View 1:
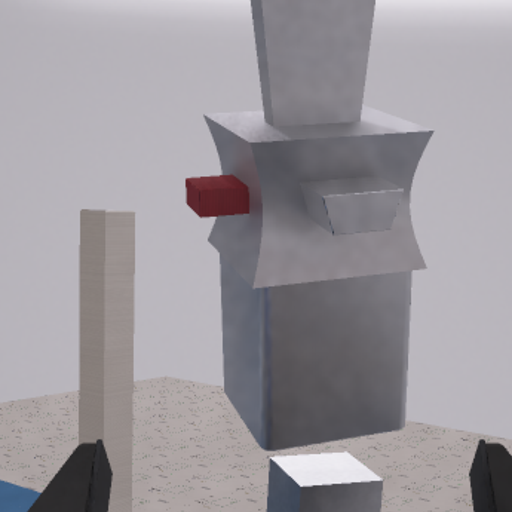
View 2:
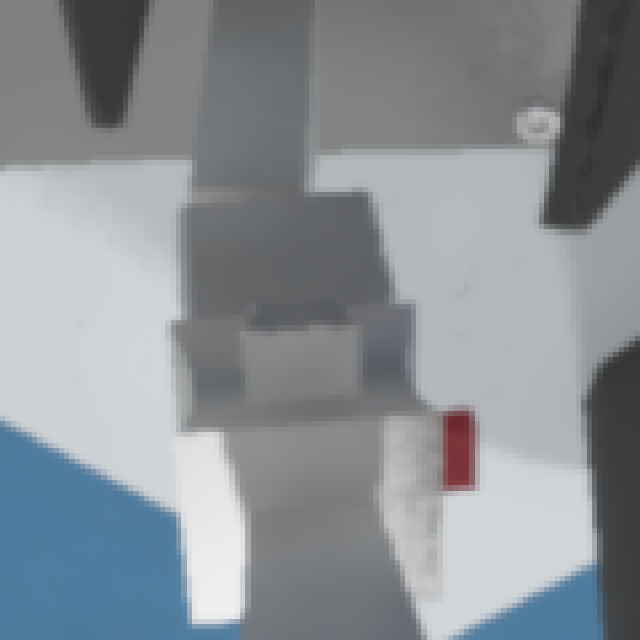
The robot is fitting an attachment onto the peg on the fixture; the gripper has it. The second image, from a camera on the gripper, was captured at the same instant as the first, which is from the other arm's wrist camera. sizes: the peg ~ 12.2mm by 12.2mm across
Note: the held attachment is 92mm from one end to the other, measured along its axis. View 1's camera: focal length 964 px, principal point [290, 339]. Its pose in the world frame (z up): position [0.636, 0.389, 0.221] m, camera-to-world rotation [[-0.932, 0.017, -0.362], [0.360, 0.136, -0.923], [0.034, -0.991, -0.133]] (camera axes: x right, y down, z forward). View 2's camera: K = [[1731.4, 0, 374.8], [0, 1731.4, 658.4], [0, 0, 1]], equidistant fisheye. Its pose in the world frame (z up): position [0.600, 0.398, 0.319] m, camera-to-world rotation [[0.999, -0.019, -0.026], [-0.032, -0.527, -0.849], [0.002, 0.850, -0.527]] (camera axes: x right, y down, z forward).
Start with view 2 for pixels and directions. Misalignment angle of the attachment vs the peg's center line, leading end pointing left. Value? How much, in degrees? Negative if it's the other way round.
6
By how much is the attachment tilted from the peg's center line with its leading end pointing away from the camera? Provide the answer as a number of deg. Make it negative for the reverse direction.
9
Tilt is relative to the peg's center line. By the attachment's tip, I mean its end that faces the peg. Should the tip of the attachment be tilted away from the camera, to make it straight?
No
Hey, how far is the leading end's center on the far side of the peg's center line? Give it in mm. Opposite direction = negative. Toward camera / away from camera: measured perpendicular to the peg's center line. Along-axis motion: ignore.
-2
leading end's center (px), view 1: [311, 409]
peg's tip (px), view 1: [325, 468]
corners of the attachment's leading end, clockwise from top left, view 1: [221, 390], [351, 371], [409, 429], [263, 454]
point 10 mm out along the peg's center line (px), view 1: [330, 399]
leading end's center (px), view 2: [278, 278]
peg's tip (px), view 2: [251, 232]
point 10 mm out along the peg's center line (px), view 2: [246, 294]
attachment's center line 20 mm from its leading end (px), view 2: [294, 392]
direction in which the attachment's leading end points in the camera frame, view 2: [-0.12, -0.70, 0.70]
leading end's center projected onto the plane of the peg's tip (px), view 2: [281, 221]
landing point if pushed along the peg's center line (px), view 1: [307, 473]
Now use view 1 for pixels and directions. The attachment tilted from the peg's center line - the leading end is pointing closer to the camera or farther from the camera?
farther
